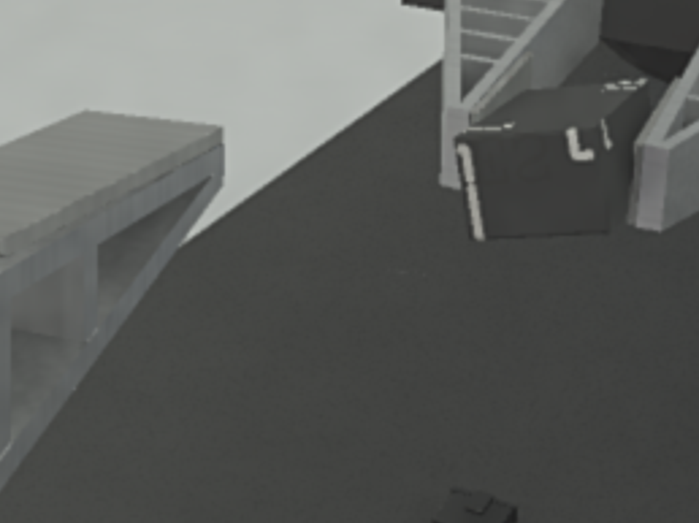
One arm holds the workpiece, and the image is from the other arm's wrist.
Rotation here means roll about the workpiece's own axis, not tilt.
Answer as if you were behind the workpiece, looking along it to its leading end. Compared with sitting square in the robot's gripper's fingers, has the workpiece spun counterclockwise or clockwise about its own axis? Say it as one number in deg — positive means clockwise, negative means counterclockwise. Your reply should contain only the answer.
16
